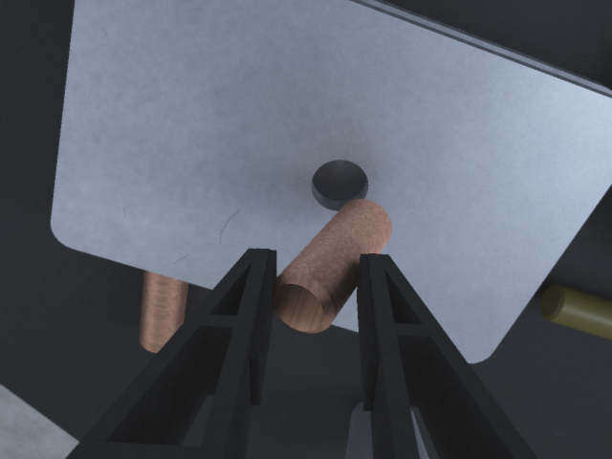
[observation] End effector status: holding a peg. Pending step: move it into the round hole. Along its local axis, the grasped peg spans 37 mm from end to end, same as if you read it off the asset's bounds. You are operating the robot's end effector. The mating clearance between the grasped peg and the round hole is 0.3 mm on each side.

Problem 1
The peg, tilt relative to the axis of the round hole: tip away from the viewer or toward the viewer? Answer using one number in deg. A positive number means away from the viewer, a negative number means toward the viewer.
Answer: +4

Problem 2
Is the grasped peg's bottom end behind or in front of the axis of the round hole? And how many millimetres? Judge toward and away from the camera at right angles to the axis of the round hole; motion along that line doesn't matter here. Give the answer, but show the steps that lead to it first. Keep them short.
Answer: Tip at (366, 222), round hole at (339, 186)
Gap along the axis ≈ 8.2 mm
Pushed straight in, it lands at (365, 205)
Its miss has a component of 21.3 px away from the viewer
Scale that way ≈ 3.55 px/mm
Offset = 21.3 / 3.55 = 6.0 mm
Final answer: 6.0 mm behind

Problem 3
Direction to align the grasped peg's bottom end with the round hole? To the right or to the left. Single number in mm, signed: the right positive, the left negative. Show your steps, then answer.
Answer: Tip at (366, 222), round hole at (339, 186)
Gap along the axis ≈ 8.2 mm
Pushed straight in, it lands at (365, 205)
Its miss has a component of 24.3 px to the right
Scale that way ≈ 4.01 px/mm
Offset = 24.3 / 4.01 = 6.1 mm
Final answer: -6.1

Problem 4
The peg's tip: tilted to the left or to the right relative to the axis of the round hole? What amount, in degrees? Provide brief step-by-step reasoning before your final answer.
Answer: Tip at (366, 222)
30 mm back along its center line: (314, 287)
If it were straight, that would be at (374, 300)
The difference has a component of 59.9 px to the left
At about 5.13 px/mm, that's 59.9 / 5.13 = 11.7 mm
Its back end leans asin(11.7 / 30) = 23° that way, so its tip points to the right
Final answer: 23° right
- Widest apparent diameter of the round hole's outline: 57 px
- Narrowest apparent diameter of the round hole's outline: 51 px
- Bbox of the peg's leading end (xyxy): [346, 202, 387, 241]
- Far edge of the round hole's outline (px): (341, 211)
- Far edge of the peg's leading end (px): (367, 241)
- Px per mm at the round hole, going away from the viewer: 3.6
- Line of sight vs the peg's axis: 33°
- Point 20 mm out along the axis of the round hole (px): (340, 227)
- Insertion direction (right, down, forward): [0.04, -0.51, 0.86]
